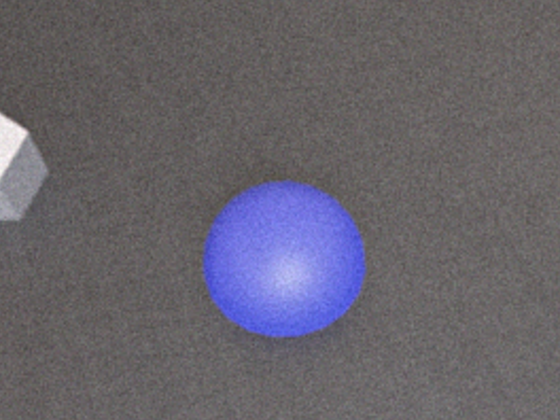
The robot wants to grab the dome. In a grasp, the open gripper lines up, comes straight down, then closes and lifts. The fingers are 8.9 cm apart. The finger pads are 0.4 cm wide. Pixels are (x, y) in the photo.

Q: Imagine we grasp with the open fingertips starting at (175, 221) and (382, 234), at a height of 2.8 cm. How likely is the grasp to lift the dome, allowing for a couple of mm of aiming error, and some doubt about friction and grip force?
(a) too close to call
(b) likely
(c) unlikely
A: c
